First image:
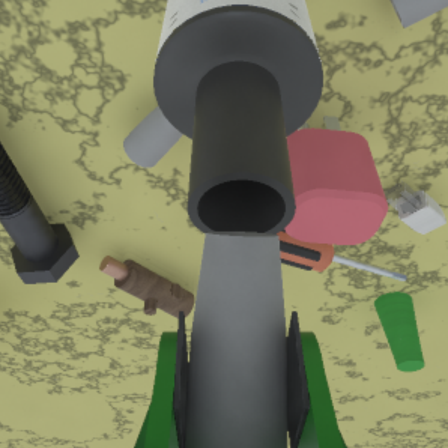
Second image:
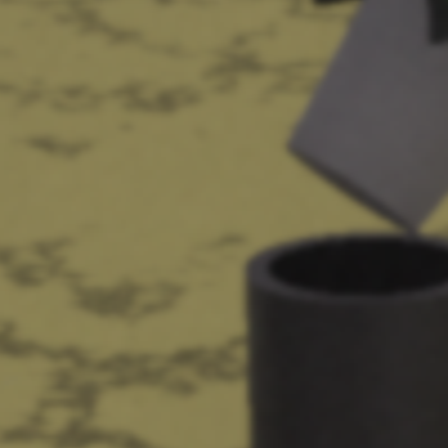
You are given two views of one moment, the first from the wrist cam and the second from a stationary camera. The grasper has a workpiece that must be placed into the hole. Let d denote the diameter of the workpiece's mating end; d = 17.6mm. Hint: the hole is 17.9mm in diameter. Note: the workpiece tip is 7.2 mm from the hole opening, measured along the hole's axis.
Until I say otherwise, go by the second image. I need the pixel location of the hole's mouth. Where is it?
[368, 265]

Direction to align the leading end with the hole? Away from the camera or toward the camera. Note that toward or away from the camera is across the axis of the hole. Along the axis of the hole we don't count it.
away

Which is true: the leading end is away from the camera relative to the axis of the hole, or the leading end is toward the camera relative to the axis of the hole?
toward

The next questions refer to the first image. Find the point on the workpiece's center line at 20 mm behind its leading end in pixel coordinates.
[238, 344]

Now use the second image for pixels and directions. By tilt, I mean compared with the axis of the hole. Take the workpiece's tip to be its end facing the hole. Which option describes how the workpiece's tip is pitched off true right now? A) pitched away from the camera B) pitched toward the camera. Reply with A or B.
B

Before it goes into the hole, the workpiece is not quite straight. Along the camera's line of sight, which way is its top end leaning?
Away from the camera

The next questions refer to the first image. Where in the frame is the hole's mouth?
[241, 210]

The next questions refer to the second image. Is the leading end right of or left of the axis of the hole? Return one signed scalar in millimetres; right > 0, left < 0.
-1.4

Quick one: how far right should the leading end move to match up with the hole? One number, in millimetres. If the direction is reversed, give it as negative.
1.4

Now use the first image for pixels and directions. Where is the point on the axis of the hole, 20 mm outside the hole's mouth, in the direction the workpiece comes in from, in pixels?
[243, 300]

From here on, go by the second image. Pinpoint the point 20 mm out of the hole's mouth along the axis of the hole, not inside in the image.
[364, 44]

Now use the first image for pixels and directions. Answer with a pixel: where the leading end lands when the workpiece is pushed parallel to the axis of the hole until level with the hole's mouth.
[241, 204]

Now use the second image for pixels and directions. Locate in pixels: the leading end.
[350, 190]

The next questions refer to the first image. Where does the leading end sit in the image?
[242, 233]

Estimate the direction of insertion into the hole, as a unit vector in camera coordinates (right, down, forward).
[0.02, -0.67, 0.74]

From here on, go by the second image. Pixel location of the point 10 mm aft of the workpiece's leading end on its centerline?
[414, 95]

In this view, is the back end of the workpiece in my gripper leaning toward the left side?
No

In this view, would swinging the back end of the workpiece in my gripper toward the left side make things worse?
No

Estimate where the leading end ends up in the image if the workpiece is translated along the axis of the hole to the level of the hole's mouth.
[352, 269]

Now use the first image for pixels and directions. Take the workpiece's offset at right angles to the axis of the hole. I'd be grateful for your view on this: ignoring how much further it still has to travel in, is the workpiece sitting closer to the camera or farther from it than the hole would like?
closer

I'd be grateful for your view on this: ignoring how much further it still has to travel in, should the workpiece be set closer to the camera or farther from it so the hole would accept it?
farther
